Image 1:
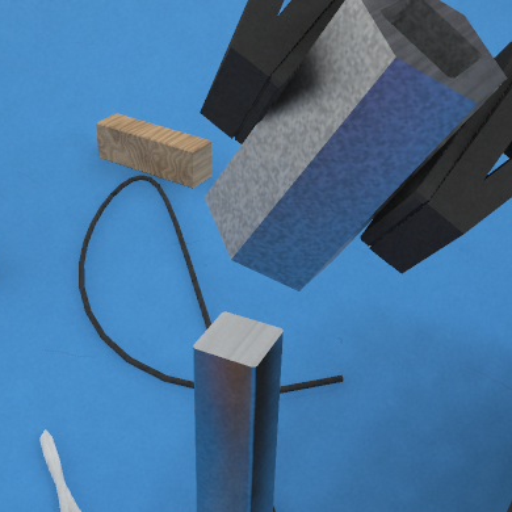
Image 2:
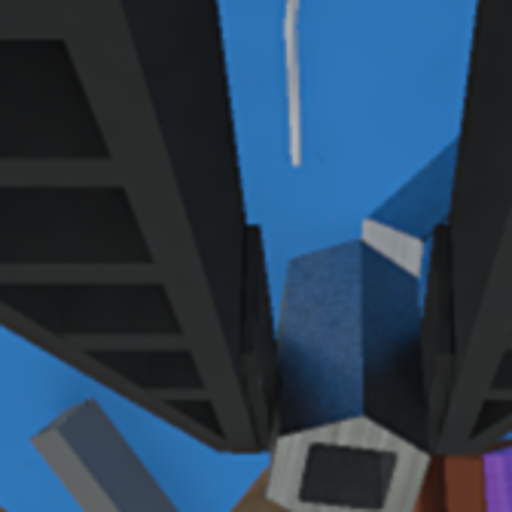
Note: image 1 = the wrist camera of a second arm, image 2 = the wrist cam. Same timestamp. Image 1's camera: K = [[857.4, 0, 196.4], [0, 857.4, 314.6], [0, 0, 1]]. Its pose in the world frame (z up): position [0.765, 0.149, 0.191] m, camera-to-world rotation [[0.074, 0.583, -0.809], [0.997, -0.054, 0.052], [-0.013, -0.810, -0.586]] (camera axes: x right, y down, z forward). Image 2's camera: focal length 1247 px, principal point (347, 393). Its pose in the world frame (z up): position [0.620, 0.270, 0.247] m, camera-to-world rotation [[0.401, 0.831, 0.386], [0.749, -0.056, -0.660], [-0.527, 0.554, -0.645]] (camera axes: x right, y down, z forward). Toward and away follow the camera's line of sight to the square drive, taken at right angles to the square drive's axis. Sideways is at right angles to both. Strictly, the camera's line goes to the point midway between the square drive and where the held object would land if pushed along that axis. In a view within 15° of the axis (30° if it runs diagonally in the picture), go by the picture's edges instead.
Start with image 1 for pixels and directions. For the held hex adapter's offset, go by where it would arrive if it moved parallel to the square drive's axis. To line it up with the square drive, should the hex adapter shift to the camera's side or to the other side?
the camera's side
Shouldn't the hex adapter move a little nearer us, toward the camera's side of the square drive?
Yes
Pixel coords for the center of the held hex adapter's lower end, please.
(269, 230)
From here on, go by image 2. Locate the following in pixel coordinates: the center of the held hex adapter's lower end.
(347, 295)
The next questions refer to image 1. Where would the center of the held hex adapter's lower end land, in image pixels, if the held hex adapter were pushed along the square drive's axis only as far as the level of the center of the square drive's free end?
(265, 327)
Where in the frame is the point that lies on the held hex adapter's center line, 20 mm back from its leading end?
(361, 120)
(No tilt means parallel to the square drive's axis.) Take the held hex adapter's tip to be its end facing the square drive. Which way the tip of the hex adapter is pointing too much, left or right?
It points too much to the left.
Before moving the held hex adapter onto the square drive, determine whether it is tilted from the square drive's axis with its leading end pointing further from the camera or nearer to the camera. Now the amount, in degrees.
14° further
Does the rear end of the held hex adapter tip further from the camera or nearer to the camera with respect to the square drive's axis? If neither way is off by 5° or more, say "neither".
Nearer
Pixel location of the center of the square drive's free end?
(238, 338)
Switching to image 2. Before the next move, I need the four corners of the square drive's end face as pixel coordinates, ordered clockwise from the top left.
(363, 217), (423, 241), (416, 296), (358, 271)
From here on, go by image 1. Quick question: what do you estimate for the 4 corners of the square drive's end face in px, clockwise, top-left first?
(223, 310), (284, 329), (255, 368), (191, 347)
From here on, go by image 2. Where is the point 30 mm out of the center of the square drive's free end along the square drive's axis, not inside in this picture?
(268, 372)
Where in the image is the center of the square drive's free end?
(390, 257)
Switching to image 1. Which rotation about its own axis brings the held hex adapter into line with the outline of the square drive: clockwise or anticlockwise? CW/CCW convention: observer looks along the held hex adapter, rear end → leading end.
Anticlockwise
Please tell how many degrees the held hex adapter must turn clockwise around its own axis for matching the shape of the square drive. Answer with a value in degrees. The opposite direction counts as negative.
-6
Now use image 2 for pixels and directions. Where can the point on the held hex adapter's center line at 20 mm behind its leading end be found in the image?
(347, 401)
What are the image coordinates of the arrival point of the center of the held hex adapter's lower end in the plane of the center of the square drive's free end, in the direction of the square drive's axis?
(406, 239)
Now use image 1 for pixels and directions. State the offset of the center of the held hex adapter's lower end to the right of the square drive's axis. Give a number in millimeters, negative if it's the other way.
+3.6
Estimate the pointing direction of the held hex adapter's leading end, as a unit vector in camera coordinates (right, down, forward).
[-0.45, 0.55, 0.70]
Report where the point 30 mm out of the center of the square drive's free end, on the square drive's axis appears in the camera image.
(242, 131)
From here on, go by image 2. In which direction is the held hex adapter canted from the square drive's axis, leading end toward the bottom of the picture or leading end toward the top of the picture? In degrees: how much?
27° up
